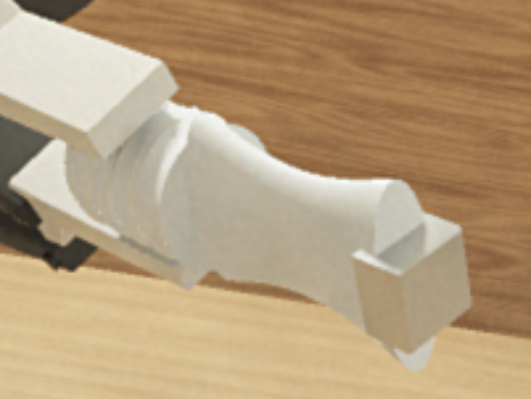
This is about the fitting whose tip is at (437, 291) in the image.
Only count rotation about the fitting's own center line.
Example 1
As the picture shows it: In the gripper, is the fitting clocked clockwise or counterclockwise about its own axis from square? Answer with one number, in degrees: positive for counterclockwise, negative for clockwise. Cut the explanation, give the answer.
-17

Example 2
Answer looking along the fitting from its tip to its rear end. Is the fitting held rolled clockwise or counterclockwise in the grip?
Clockwise

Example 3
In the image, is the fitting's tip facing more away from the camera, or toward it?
Toward
